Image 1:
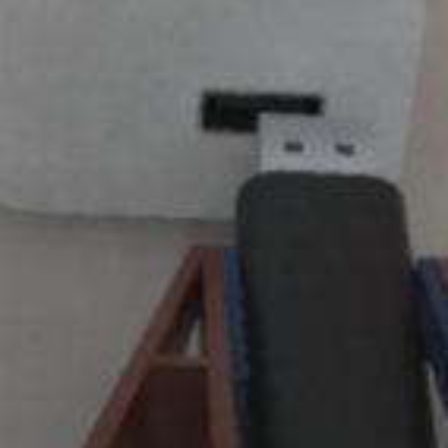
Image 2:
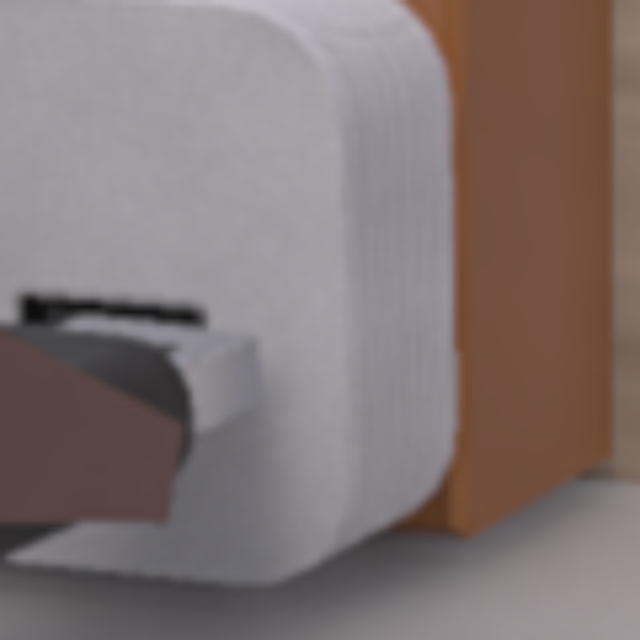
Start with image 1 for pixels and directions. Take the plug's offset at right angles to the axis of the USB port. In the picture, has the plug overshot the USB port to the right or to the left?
It has overshot to the right.
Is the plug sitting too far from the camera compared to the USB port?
Yes
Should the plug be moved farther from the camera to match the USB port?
No
